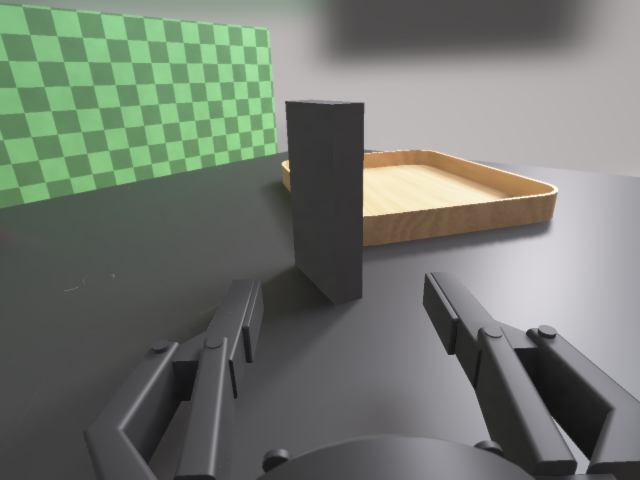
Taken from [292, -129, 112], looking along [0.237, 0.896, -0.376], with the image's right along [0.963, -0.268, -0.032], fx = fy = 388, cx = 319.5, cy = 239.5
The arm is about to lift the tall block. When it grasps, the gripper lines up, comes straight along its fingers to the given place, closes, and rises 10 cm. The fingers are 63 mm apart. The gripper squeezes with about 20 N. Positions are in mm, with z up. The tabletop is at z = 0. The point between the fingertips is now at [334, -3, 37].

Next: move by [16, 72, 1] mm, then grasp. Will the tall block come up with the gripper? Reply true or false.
true

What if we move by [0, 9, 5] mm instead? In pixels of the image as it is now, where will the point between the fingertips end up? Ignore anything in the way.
[335, 270]

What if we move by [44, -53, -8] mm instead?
[535, 374]
